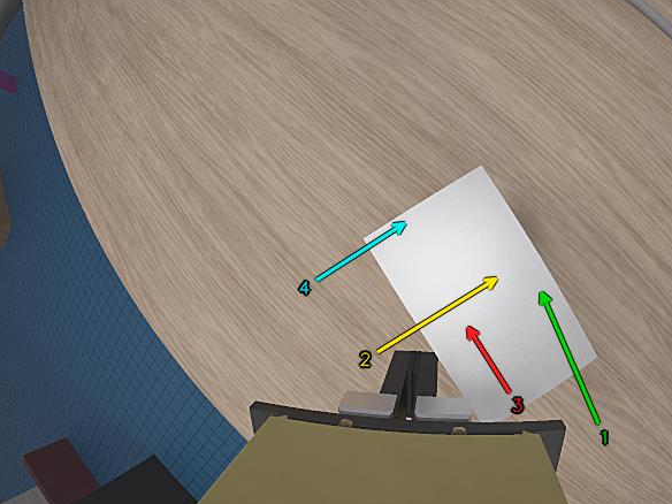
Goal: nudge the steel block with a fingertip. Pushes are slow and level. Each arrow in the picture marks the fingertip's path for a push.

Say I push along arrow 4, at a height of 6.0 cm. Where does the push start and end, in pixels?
From [317, 279] to [403, 223]

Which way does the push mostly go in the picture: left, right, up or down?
right

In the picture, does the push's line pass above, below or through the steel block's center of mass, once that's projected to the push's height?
Above it

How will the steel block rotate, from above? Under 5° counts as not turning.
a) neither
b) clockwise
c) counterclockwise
b
